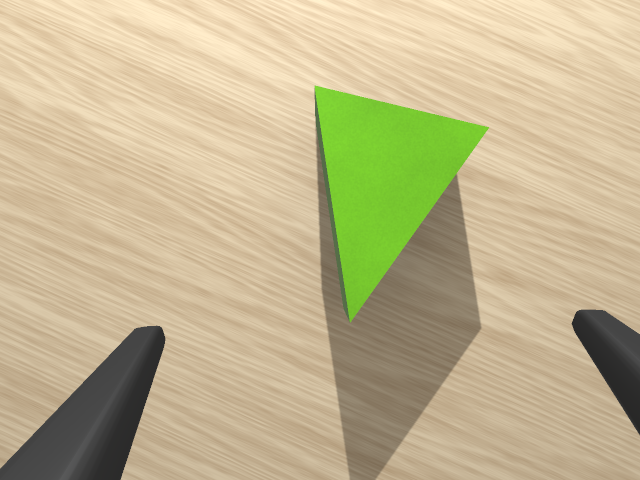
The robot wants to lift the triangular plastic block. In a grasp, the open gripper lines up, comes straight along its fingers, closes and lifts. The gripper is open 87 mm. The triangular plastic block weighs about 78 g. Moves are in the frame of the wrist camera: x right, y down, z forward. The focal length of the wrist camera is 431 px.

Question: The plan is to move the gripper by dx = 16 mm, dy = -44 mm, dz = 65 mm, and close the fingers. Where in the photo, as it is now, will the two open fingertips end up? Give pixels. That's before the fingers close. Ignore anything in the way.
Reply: [273, 173] and [512, 164]

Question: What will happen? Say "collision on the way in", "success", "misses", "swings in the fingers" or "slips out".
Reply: success

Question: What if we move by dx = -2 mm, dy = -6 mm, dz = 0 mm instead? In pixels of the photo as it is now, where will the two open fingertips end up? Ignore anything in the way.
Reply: [152, 306] and [562, 291]

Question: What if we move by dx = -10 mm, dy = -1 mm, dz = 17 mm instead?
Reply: [148, 316] and [495, 303]

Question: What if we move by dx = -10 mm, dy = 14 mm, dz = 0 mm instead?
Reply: [114, 400] and [524, 384]

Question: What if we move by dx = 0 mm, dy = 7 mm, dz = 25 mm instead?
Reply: [197, 338] and [519, 326]

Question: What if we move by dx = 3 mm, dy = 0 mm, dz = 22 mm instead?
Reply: [205, 315] and [537, 303]

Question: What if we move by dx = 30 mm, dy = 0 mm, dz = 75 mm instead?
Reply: [311, 290] and [536, 281]

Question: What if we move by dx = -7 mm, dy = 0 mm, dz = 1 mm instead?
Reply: [130, 332] and [537, 317]

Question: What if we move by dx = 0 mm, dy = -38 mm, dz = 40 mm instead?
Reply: [211, 178] and [496, 168]
